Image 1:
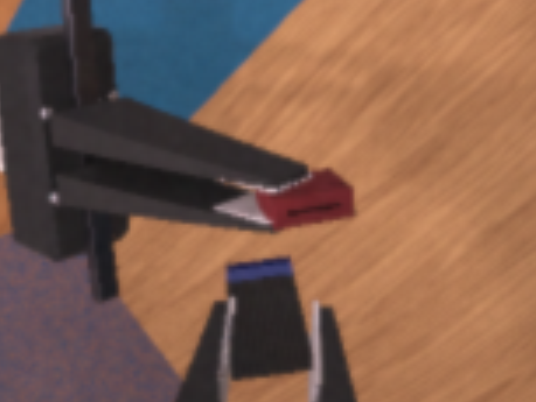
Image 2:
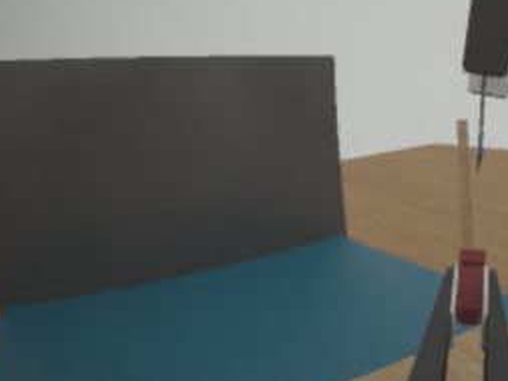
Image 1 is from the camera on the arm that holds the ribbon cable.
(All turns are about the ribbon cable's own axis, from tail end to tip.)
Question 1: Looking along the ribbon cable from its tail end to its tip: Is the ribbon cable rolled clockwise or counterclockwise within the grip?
Counterclockwise
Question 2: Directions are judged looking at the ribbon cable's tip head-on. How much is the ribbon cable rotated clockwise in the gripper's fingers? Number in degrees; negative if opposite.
10
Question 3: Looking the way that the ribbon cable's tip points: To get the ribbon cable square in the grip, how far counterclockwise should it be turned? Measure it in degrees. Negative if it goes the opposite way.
-10
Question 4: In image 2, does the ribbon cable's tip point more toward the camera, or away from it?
Toward
